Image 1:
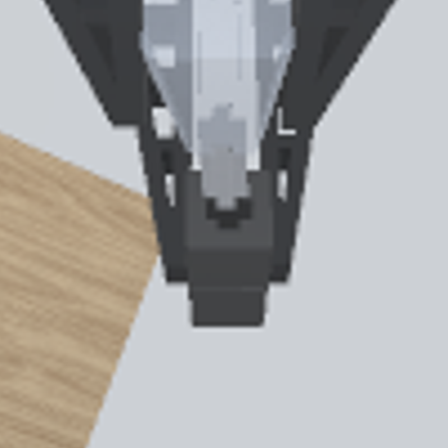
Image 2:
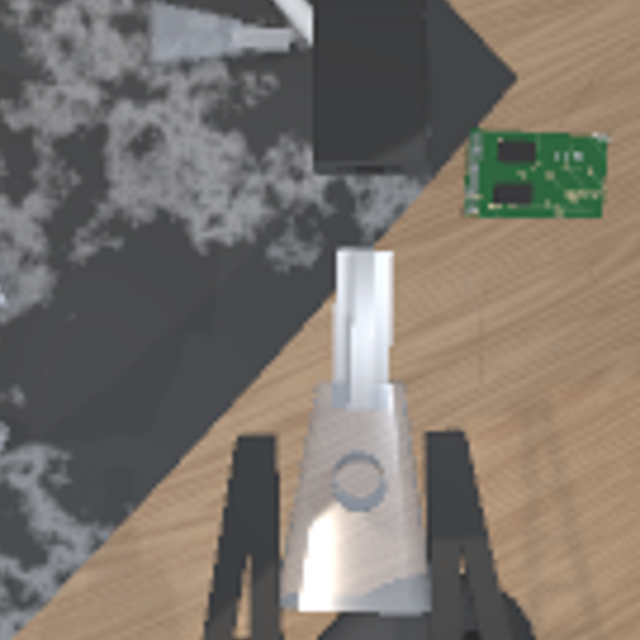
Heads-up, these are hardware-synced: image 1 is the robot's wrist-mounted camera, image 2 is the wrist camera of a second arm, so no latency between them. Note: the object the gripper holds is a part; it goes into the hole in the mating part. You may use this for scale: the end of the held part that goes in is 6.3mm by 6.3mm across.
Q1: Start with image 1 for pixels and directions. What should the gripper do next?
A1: Move the part 1 mm right and 1 mm to the far side. Then push it straight in.

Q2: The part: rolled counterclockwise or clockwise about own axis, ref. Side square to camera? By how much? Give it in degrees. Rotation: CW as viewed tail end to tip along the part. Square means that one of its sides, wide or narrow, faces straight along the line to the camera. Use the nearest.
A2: Unclear from this view: probably between 14.0° clockwise and 14.0° counterclockwise. I'd look again from closer, or from another side.

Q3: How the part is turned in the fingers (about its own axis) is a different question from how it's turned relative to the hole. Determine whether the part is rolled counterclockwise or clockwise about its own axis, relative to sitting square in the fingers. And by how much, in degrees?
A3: Unclear from this view: probably between 23.0° clockwise and 5.0° counterclockwise. I'd look again from closer, or from another side.
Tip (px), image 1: [225, 190]
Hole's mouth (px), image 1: [228, 209]
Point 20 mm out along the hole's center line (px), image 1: [230, 147]
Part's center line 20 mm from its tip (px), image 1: [221, 119]
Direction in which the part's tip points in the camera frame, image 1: [0.03, 0.53, 0.85]
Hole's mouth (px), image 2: [369, 168]
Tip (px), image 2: [364, 250]
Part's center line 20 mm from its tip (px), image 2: [359, 423]
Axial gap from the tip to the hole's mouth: 9 mm
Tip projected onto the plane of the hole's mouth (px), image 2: [364, 170]
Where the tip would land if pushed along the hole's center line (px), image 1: [225, 217]
